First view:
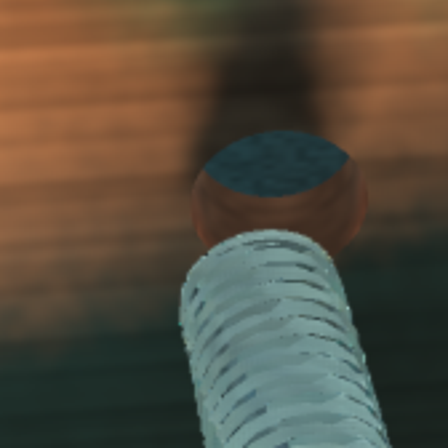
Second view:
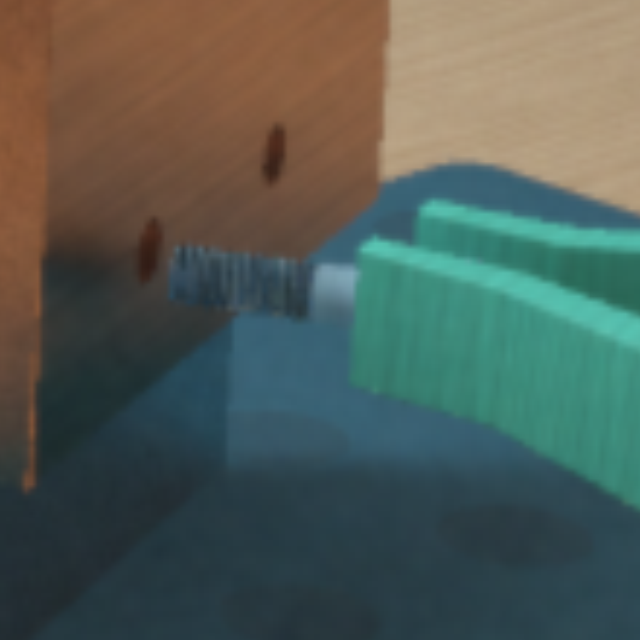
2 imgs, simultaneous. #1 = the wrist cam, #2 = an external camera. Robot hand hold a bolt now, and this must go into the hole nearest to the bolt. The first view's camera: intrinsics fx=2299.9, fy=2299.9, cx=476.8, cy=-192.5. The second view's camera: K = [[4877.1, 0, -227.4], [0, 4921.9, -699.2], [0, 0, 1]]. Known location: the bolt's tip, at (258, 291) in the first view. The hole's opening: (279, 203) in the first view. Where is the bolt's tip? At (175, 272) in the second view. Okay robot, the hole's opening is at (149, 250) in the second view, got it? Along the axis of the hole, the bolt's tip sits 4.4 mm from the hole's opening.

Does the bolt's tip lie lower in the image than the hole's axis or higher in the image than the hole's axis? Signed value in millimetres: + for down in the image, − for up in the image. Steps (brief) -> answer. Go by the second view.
Tip at (175, 272), hole at (149, 250)
Gap along the axis ≈ 4.4 mm
Pushed straight in, it lands at (144, 266)
Its miss has a component of 16.4 px down in the image
Scale that way ≈ 7.75 px/mm
Offset = 16.4 / 7.75 = 2.1 mm
Final answer: +2.1

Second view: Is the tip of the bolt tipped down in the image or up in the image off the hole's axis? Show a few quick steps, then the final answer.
Tip at (175, 272)
20 mm back along its center line: (324, 294)
If it were straight, that would be at (318, 301)
The difference has a component of 7.6 px up in the image
At about 7.87 px/mm, that's 7.6 / 7.87 = 1.0 mm
Its back end leans asin(1.0 / 20) = 3° that way, so its tip points down in the image
Final answer: Down

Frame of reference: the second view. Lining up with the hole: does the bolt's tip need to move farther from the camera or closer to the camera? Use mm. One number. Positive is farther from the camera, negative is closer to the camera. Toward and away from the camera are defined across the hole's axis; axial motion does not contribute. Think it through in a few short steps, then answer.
The second view: tip at (175, 272), hole at (149, 250)
The first view: tip at (258, 291), hole at (279, 203)
Let g be the gap along the axis, d the offset away from the second view's camera, and s the offset downward in the second view
s ≈ 2.1 mm
In the second view it looks 3.9 mm out along the axis: 0.94 g + 0.34 d = 3.9
In the first view it looks -1.3 mm across the axis (right is positive): 0.93 d - 0.37 s = -1.3
Solving: g = 4.4 mm, d = -0.6 mm
Final answer: +0.6

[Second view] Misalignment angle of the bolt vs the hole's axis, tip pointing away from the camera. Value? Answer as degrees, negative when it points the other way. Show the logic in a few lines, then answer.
If it were straight, the bolt would be seen about 70° from end-on
It's seen about 77° from end-on
Its back end leans 77 - 70 = 7° farther from the camera, so its tip points closer to the camera
Final answer: -7

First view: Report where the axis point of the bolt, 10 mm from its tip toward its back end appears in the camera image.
(294, 433)

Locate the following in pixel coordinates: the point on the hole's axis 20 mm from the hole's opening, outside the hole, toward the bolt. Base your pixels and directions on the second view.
(291, 278)

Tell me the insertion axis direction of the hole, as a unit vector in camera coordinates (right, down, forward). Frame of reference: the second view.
[-0.89, -0.10, 0.44]

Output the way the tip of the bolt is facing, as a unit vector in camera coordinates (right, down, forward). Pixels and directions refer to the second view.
[-0.94, -0.08, 0.32]

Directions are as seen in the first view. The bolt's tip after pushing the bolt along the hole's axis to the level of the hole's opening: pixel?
(255, 233)
